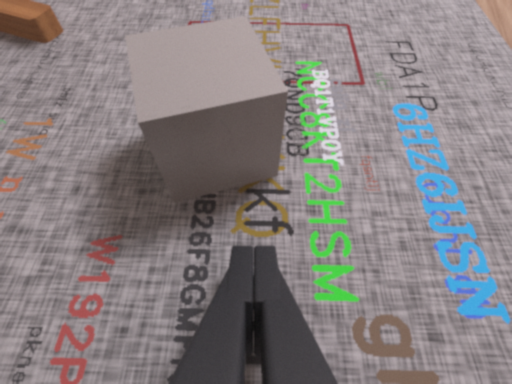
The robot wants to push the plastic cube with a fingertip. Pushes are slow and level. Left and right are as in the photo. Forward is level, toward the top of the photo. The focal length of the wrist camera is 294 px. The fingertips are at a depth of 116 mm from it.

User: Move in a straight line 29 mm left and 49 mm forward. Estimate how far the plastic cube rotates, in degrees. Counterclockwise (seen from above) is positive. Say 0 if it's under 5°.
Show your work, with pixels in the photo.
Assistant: The push goes from (253, 268) to (193, 168).
In the photo, it goes mostly up.
The center of mass is at (208, 112). Projected to the push's height, it's at (213, 139).
The push's line passes left of the center of mass.
Pushing up, left of the center of mass, turns it clockwise.
Answer: -21

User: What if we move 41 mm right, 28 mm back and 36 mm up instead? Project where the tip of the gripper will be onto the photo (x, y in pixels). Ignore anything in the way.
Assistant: (423, 336)

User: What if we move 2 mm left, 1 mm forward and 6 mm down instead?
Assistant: (249, 269)

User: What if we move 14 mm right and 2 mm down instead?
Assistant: (288, 270)

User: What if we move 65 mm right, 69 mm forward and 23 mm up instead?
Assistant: (399, 102)

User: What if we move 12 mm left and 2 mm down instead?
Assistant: (222, 269)
